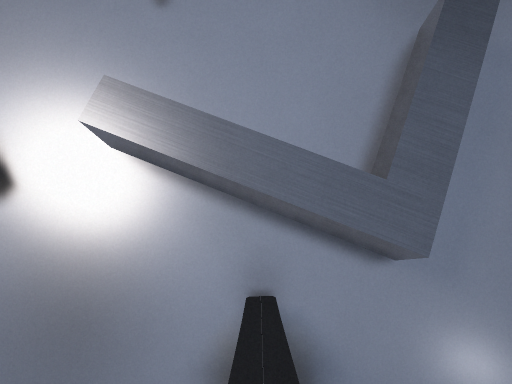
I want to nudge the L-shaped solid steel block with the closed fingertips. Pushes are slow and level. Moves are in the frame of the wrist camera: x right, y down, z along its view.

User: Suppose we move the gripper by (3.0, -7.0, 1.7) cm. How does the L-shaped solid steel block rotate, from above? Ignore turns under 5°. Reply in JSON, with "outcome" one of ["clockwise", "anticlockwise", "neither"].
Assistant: {"outcome": "neither"}
